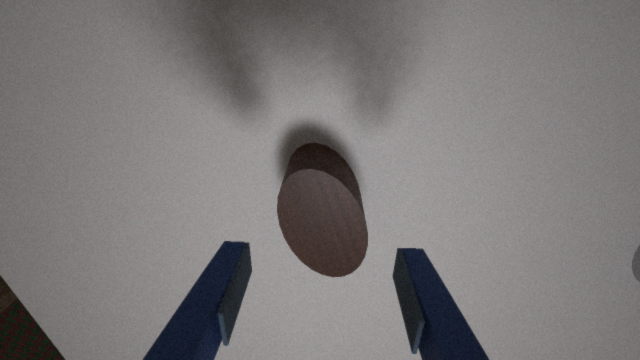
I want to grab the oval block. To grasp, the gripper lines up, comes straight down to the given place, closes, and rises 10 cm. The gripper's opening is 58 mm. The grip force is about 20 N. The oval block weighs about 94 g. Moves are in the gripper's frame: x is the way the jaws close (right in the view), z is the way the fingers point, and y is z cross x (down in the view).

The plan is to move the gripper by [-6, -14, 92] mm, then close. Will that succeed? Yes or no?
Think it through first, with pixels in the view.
Open fingertips: [273, 146] and [361, 149]
Their height above the table: 15 mm
Way in: clear.
The fingers overlap it by 30 mm from their tips.
They meet a corner or a slope.
That's too steep for friction to hold.
Answer: No

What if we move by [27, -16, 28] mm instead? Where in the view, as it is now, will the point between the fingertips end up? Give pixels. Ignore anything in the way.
[382, 193]

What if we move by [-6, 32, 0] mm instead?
[308, 313]

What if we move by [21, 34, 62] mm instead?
[356, 234]

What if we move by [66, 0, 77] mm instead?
[430, 179]

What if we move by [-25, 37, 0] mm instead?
[265, 319]

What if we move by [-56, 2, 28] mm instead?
[209, 219]

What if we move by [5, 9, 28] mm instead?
[333, 236]

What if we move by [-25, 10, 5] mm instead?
[264, 267]
